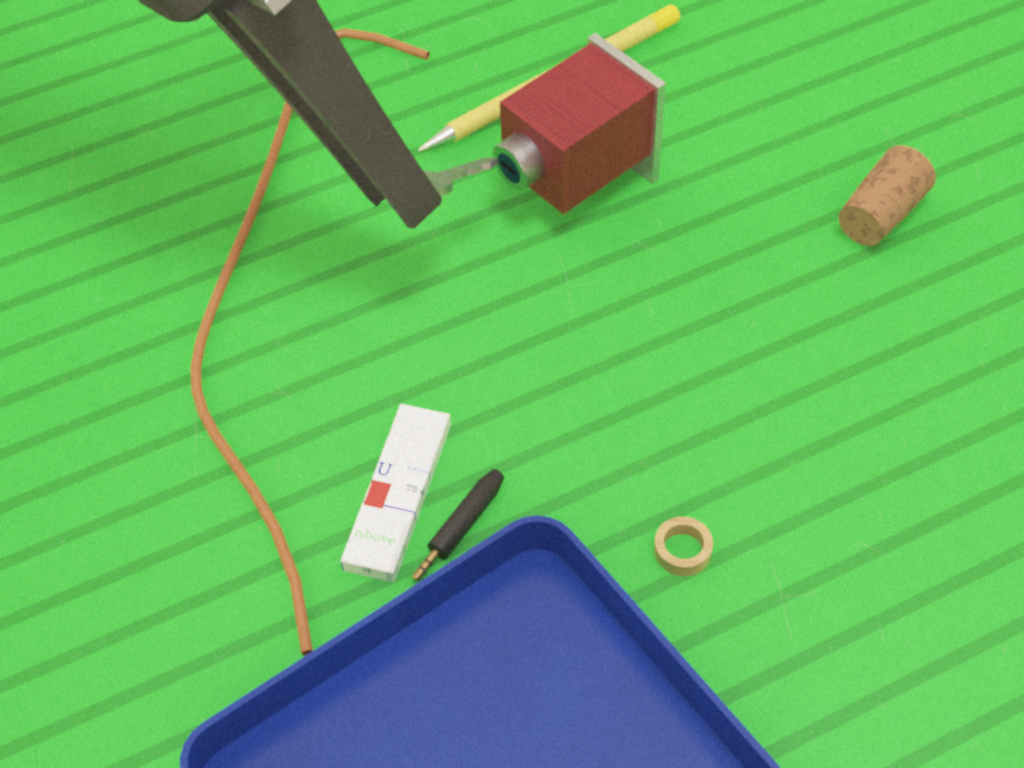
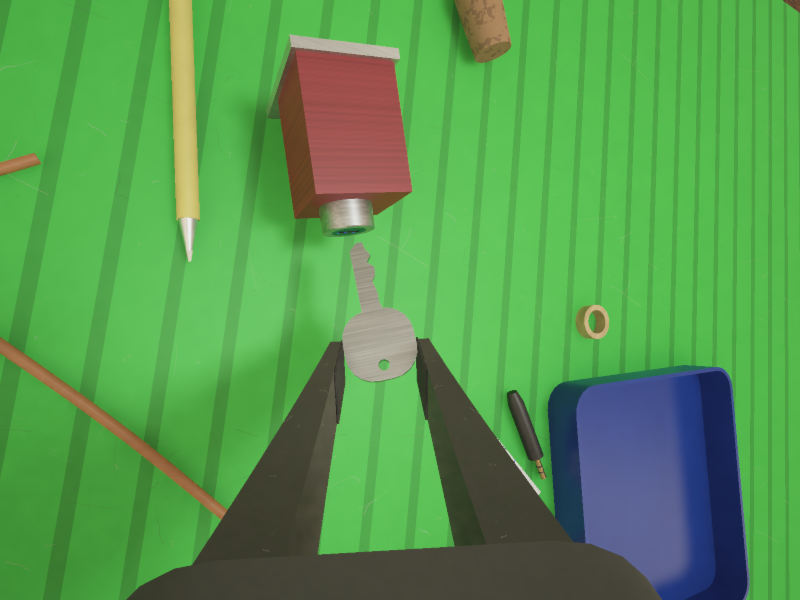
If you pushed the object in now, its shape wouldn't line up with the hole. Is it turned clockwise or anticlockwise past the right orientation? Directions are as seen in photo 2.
It's turned anticlockwise past it.
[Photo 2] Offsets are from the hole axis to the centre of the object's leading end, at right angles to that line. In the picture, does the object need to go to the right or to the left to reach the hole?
It needs to go to the left.
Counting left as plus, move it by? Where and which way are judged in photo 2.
3.2 mm
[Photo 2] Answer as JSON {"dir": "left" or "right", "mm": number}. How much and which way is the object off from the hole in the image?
{"dir": "right", "mm": 3.2}
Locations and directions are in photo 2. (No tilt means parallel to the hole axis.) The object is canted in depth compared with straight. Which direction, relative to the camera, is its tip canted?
Away from the camera
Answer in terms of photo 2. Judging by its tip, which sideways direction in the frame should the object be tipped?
Right
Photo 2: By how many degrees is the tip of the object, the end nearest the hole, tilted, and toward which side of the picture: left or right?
3° to the left
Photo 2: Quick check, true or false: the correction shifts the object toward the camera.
False
